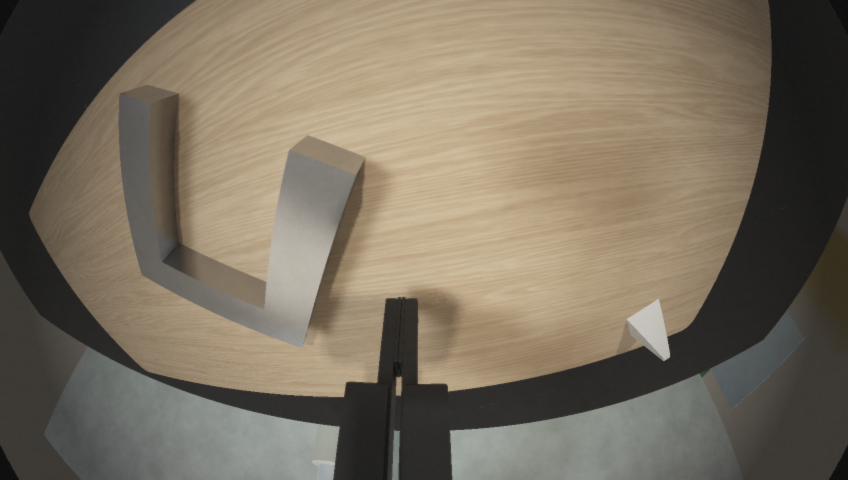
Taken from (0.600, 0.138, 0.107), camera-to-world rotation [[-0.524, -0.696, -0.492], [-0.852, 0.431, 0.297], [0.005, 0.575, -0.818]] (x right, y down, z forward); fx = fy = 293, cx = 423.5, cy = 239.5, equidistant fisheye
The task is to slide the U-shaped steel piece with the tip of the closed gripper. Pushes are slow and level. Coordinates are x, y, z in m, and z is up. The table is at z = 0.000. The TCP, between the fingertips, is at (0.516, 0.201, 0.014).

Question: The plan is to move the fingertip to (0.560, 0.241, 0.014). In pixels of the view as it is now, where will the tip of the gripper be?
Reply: (282, 279)

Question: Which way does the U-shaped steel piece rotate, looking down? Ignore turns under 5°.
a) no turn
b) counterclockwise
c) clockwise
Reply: a
